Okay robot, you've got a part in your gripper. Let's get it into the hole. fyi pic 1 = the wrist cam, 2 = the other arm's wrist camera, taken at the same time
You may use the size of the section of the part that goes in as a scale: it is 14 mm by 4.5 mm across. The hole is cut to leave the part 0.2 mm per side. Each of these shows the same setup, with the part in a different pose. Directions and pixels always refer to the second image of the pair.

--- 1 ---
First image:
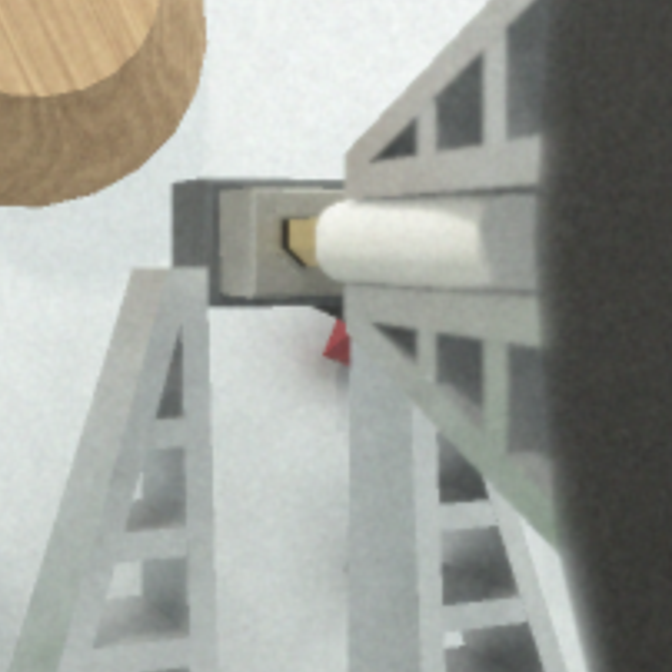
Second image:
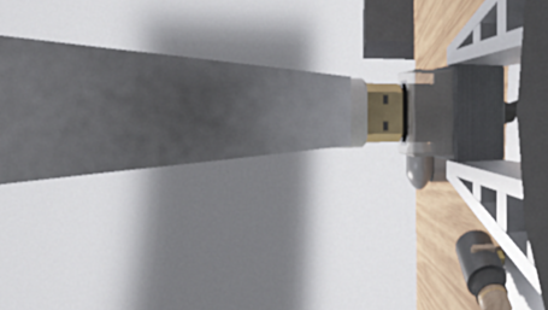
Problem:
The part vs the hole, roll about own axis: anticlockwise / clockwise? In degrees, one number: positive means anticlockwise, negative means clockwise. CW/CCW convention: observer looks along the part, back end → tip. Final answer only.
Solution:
0

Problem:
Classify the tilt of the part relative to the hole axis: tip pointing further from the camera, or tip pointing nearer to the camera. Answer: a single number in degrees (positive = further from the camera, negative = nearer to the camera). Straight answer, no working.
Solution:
0

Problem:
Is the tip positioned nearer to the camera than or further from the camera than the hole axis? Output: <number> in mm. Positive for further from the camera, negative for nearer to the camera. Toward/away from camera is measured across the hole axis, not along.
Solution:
0
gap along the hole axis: 1 mm

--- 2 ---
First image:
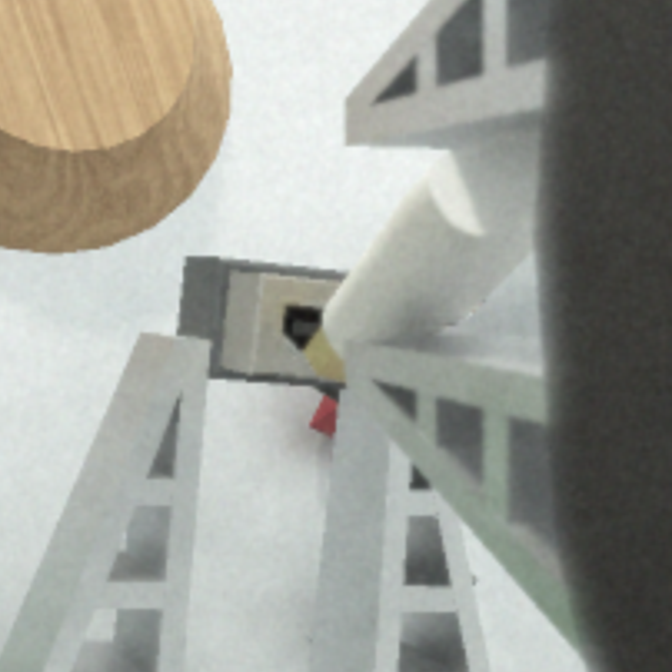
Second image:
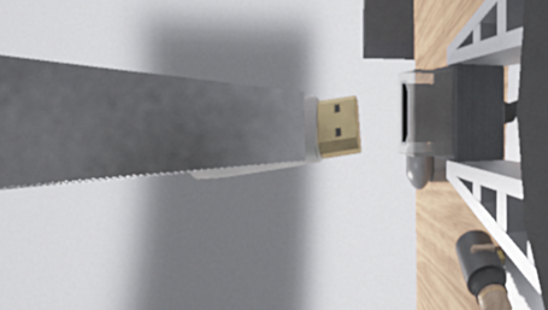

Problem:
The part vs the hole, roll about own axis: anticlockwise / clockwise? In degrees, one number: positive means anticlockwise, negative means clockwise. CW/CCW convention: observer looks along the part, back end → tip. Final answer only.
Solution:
30

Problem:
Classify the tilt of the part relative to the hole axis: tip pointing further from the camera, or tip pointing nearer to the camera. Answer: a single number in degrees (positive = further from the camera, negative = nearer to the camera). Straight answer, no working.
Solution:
-23

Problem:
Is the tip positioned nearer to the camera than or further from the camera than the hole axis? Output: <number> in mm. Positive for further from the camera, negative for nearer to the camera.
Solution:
0
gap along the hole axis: 12 mm

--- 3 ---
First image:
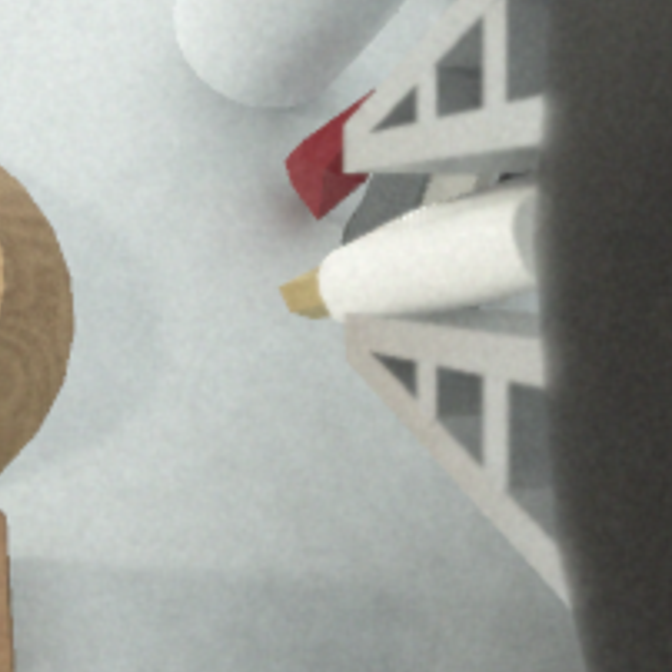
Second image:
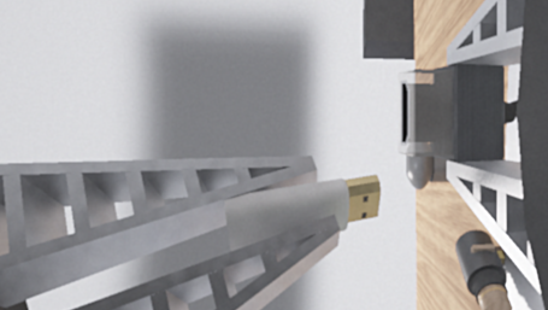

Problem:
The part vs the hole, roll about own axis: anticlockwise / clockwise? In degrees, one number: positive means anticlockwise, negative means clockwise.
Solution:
-35

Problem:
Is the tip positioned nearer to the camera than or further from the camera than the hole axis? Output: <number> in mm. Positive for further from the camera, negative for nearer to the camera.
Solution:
19
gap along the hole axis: 2 mm

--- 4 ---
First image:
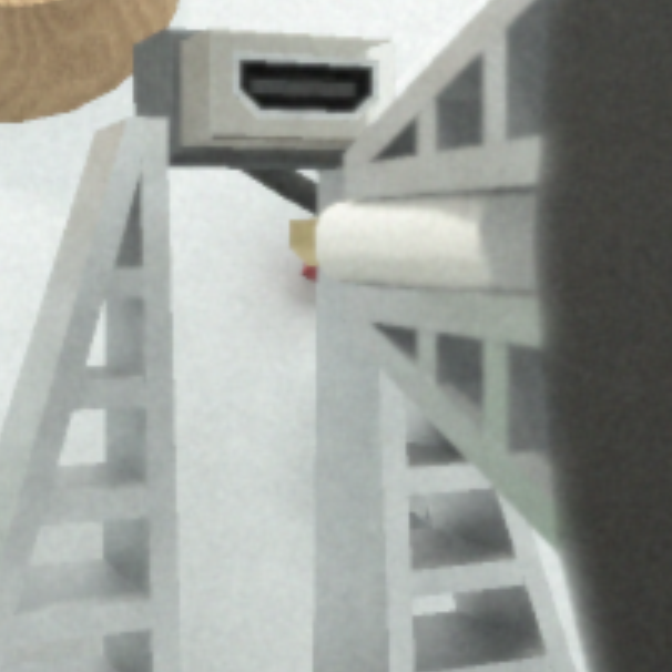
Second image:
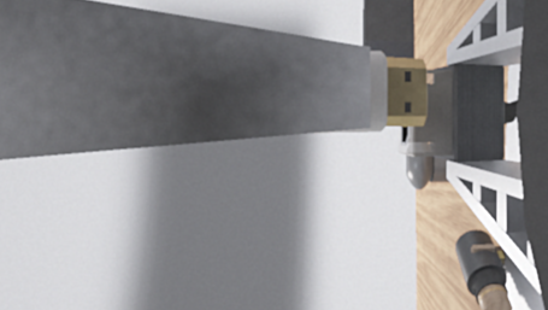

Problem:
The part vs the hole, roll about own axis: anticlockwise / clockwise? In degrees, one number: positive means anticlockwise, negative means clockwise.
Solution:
0

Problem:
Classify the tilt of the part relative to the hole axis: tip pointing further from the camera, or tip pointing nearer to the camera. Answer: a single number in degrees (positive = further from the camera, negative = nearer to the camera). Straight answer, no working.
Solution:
0

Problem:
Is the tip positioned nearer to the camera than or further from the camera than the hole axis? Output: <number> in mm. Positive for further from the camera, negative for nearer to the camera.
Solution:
-15
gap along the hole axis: 2 mm
